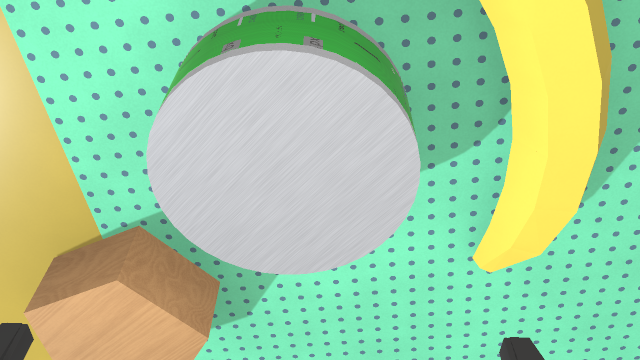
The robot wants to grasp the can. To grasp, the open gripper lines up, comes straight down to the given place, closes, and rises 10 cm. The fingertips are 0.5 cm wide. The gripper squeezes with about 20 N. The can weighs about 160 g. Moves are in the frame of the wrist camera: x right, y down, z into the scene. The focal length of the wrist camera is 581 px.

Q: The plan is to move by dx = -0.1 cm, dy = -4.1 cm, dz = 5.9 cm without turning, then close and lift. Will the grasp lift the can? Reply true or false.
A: true
